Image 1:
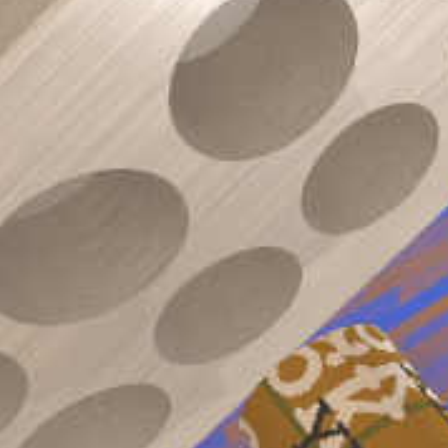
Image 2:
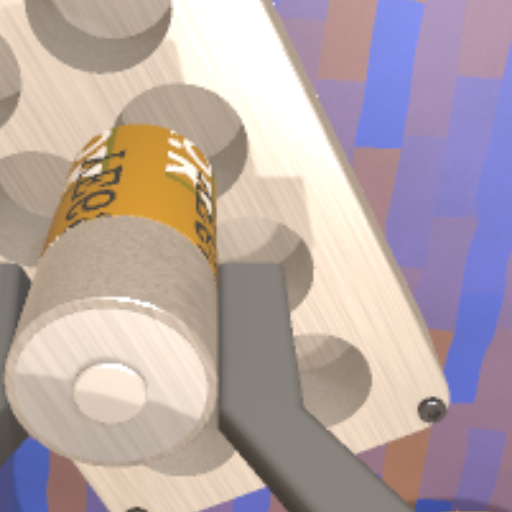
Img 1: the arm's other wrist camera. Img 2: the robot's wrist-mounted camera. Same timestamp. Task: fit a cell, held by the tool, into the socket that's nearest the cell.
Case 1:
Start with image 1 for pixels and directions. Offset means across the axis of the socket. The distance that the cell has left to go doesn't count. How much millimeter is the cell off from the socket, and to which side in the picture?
2.9 mm to the right

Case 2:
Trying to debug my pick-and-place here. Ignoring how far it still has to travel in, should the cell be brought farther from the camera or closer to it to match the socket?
Farther
